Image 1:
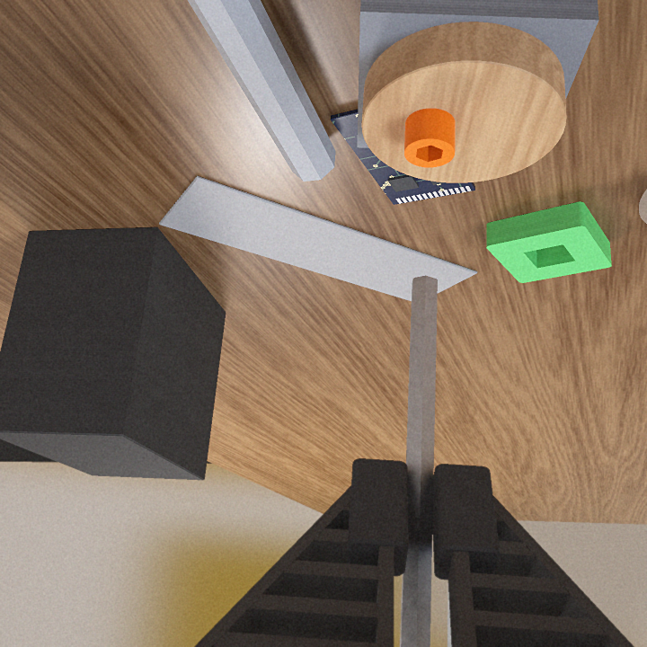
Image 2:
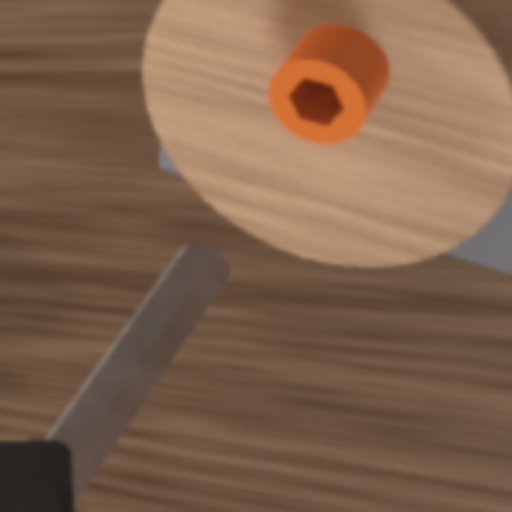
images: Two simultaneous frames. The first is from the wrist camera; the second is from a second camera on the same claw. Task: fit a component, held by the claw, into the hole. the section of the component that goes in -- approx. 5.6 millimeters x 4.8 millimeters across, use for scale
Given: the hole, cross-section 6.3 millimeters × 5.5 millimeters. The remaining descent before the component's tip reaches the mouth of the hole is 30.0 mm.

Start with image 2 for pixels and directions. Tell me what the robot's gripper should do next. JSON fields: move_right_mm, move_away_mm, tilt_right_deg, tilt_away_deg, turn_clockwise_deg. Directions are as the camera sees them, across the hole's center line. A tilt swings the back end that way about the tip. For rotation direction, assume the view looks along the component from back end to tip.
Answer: {"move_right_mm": 0.0, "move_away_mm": 0.3, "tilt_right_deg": 0, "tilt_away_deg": 0, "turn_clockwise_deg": 0}
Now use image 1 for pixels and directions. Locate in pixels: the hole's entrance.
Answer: [429, 153]
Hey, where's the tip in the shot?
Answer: [424, 280]
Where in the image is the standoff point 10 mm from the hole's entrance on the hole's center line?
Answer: [428, 194]
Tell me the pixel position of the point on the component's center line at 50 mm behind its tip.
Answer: [417, 538]
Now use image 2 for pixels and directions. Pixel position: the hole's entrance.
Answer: [316, 102]
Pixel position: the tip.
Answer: [205, 261]
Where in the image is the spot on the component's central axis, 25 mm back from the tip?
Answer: [90, 426]
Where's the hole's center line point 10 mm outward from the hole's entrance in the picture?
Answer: [281, 152]
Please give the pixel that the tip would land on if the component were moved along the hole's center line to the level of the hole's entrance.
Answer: [317, 100]
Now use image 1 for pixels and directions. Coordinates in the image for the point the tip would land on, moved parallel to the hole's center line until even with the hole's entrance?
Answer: [428, 153]
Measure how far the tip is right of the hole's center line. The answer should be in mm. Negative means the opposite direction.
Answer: -0.3
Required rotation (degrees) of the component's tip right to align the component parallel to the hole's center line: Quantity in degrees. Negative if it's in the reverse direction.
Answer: 0.0
